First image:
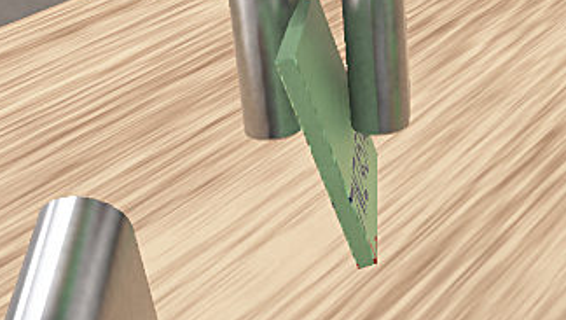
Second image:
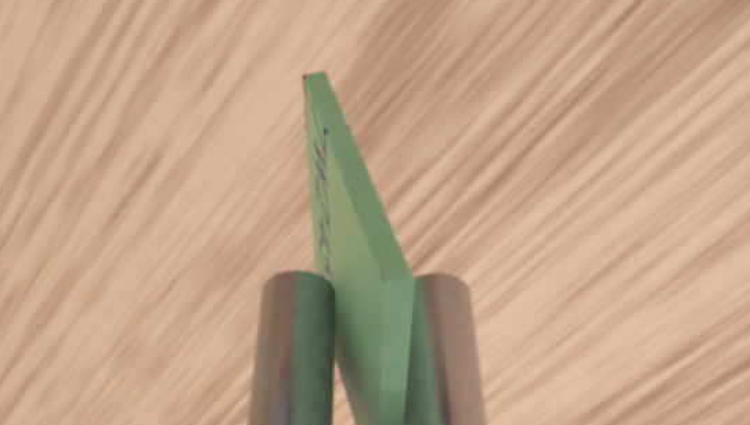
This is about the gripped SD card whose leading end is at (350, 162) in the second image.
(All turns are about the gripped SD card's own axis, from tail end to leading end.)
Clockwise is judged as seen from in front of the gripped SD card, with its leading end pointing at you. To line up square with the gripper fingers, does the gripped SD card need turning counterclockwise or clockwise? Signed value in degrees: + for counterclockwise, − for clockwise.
-16

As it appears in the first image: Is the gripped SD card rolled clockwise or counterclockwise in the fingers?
counterclockwise

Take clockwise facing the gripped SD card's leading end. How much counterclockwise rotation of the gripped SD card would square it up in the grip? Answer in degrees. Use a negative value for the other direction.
-16
